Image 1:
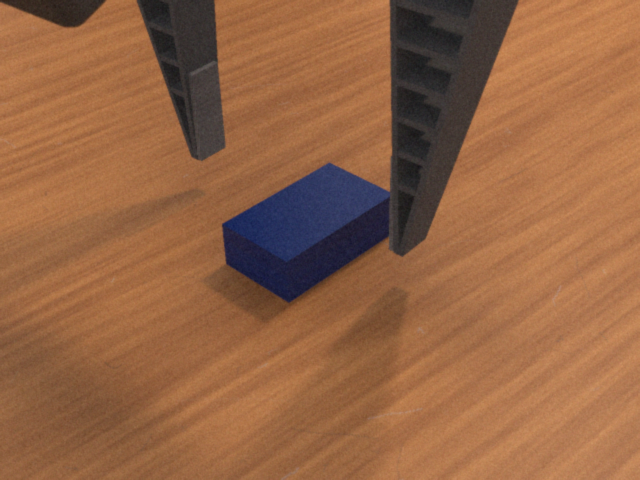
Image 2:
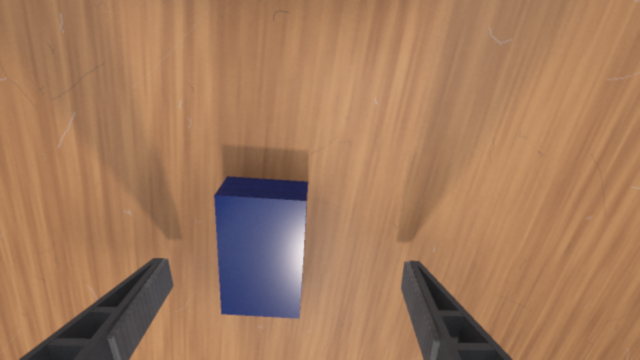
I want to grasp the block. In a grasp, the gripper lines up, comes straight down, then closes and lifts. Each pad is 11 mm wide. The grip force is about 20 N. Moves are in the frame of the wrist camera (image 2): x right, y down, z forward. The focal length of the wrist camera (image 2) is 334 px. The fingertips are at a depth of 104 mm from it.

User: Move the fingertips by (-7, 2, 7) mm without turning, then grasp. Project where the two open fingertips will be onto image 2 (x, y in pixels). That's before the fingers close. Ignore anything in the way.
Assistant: (160, 271) and (375, 273)

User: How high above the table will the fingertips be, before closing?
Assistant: 7 mm

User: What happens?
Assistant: It's held firmly, and lifts cleanly.

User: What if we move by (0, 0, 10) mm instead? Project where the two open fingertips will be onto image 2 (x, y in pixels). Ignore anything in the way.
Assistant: (184, 264) and (395, 266)

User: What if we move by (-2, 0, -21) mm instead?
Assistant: (126, 295) and (414, 298)

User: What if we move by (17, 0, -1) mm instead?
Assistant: (226, 273) and (459, 275)

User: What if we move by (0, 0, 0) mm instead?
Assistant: (171, 272) and (402, 274)
